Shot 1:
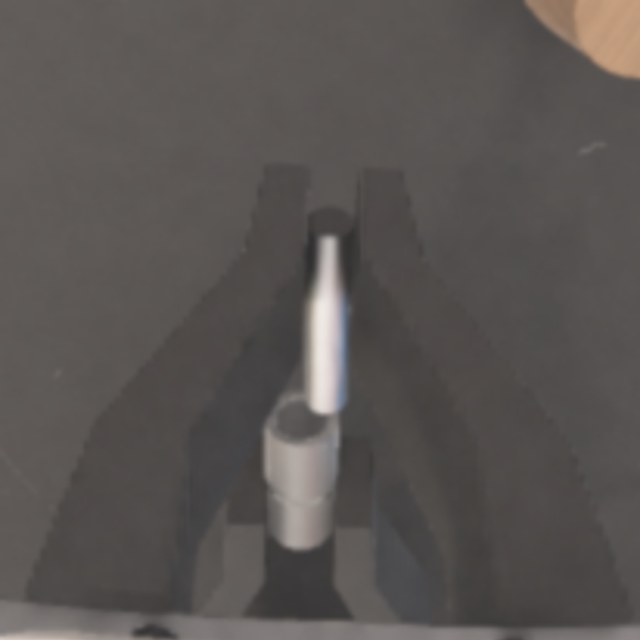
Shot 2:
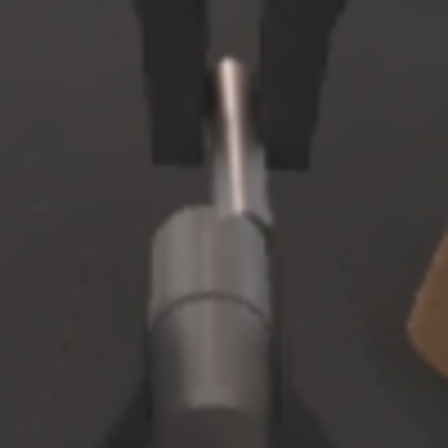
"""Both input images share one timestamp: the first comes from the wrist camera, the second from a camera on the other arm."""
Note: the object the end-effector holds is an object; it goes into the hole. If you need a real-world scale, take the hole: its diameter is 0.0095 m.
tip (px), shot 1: (325, 397)
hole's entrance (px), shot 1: (301, 417)
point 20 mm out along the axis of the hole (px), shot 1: (302, 340)
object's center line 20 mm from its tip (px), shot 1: (327, 317)
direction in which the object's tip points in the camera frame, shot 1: [0.02, 0.76, 0.65]
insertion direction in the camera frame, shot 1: [0.01, 0.76, 0.65]
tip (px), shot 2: (241, 237)
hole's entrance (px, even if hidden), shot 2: (208, 253)
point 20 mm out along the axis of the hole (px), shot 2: (206, 167)
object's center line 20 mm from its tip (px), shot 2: (235, 155)
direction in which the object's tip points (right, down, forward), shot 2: [-0.02, 0.59, -0.81]
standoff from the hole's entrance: 4.8 mm
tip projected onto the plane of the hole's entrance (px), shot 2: (243, 259)
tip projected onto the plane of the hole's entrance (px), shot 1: (325, 414)
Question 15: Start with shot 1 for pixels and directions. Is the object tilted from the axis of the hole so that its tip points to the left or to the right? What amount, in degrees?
0°
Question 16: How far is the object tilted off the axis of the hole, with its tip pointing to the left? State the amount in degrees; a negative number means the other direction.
0
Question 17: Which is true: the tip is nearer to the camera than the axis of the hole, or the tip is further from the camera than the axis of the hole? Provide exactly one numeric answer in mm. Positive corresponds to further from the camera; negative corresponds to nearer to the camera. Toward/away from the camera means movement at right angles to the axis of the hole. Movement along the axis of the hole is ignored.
0.8
